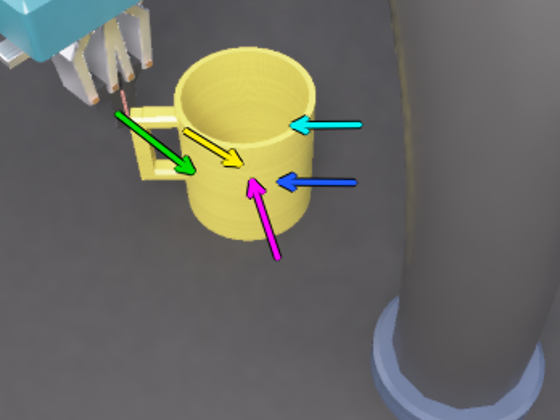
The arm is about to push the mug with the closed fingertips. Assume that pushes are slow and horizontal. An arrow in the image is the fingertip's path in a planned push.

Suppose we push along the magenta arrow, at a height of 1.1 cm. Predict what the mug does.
It slides, and turns counterclockwise by about 40° (seen from above).
